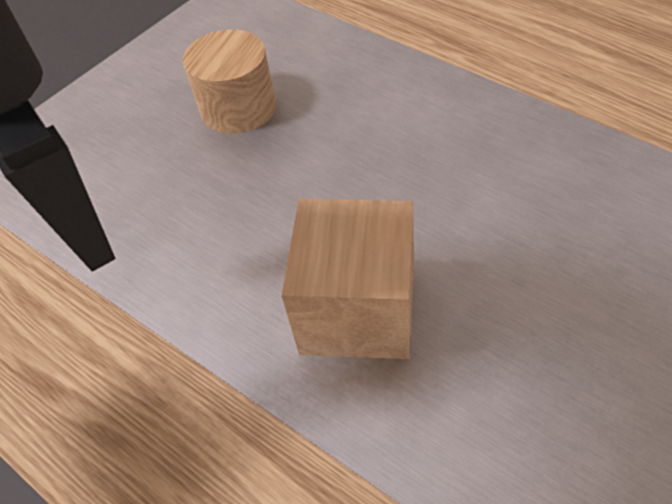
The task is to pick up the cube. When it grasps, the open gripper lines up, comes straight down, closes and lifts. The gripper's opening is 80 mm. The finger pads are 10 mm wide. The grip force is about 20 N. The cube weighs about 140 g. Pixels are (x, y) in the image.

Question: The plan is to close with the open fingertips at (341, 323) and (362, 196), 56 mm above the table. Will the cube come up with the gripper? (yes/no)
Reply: yes
